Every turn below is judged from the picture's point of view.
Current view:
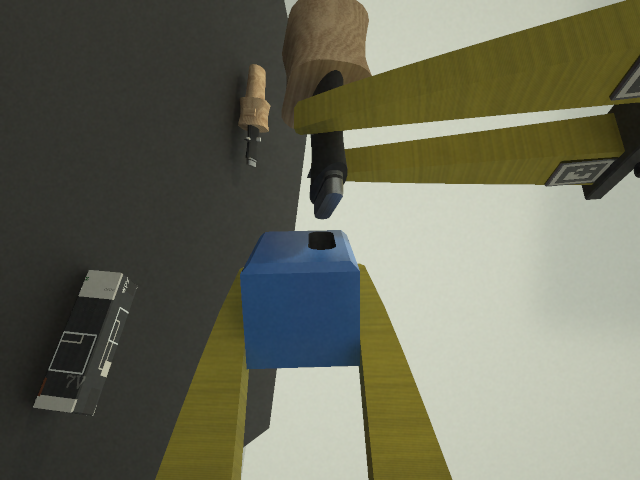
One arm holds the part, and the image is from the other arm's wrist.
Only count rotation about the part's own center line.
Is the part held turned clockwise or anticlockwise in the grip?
Clockwise

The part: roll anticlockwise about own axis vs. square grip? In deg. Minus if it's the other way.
-23
